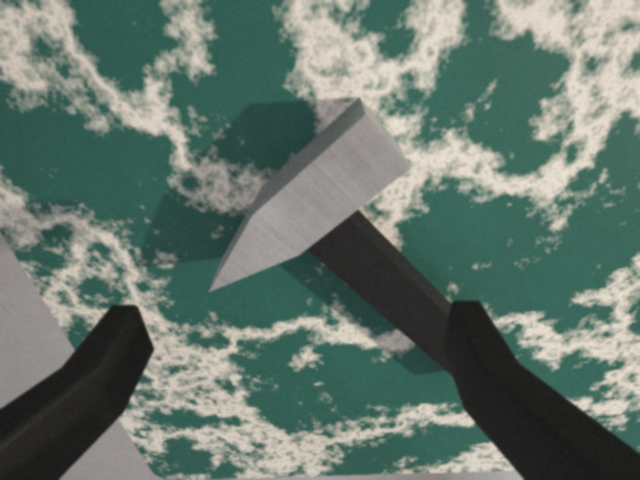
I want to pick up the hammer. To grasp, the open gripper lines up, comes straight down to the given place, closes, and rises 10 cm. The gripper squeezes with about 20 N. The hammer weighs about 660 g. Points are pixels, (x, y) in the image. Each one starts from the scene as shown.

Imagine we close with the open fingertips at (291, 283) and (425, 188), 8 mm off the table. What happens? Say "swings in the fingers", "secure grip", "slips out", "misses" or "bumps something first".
secure grip

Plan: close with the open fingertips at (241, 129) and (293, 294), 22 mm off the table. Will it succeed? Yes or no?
Yes

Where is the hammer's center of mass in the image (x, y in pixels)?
(318, 208)
